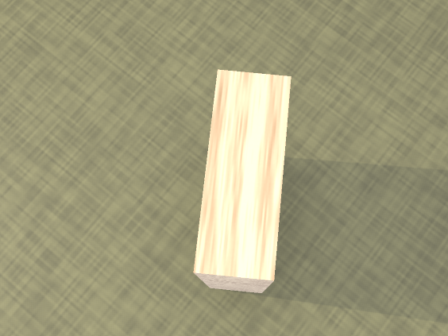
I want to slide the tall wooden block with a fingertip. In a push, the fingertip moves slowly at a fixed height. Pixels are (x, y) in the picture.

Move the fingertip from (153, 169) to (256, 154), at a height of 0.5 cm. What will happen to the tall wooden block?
It slides, and turns clockwise by about 35° (seen from above).
